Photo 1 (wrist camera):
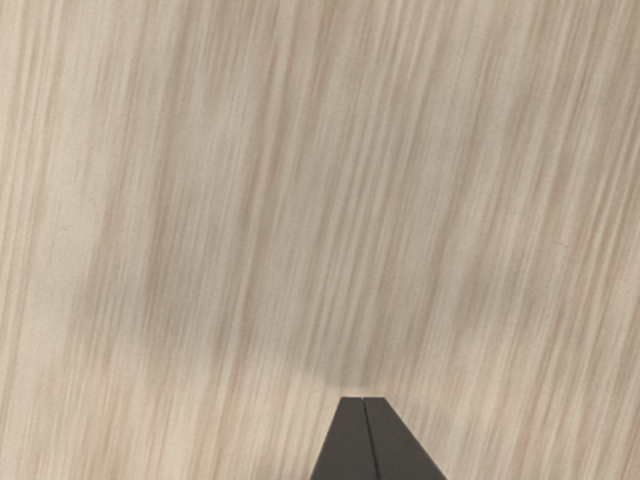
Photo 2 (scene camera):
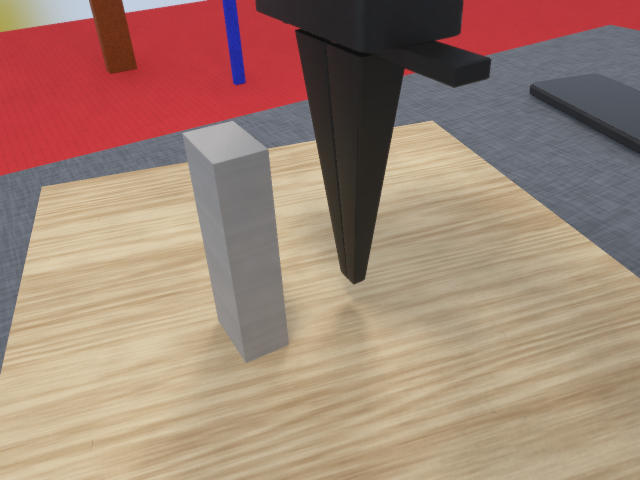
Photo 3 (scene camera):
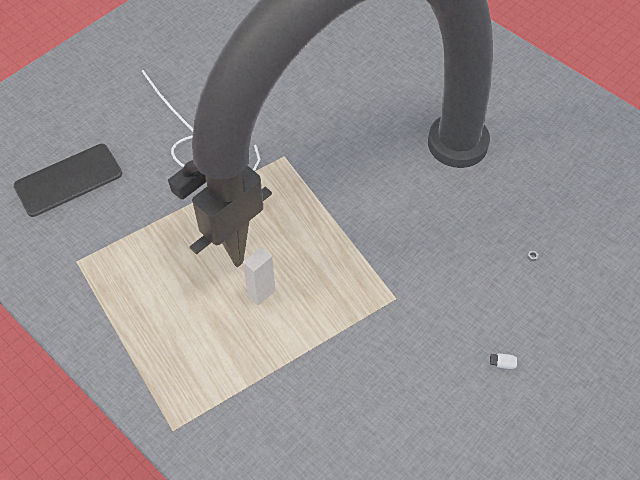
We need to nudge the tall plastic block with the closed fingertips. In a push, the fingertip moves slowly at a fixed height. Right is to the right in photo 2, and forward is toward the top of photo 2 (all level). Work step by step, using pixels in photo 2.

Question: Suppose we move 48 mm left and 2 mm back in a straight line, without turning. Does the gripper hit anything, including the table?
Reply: Path of the gripper's tip: (352, 277) to (247, 283)
Height above the table: 13 mm to 13 mm
After 36 mm, a finger hits the tall plastic block at (255, 139).
Answer: Yes
